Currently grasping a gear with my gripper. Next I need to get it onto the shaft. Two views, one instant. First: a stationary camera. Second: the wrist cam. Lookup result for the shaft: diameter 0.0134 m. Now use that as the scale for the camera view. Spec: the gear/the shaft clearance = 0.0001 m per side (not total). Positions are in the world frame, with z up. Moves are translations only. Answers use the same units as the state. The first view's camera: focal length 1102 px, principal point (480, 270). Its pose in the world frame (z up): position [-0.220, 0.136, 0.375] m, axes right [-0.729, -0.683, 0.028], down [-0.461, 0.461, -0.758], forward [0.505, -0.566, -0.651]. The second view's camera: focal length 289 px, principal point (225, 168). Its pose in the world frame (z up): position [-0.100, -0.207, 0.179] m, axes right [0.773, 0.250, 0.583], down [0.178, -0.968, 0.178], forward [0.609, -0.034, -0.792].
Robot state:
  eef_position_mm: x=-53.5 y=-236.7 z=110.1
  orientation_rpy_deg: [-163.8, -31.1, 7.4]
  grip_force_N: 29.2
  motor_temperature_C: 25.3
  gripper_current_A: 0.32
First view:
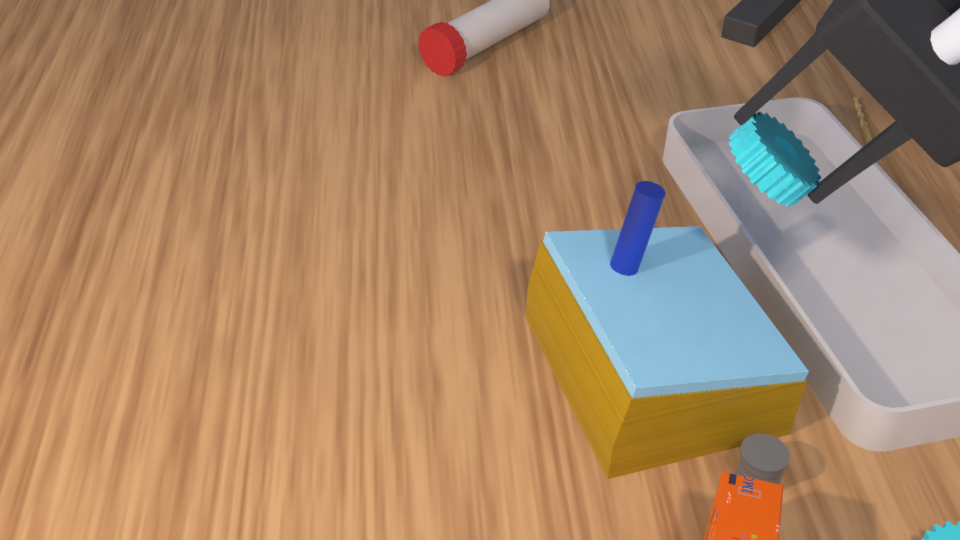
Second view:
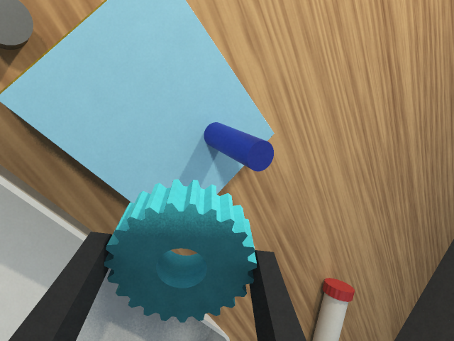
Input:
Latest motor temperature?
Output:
25.3 C

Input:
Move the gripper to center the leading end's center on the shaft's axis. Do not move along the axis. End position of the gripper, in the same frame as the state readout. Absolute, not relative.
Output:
x=-20.9 y=-208.0 z=117.2
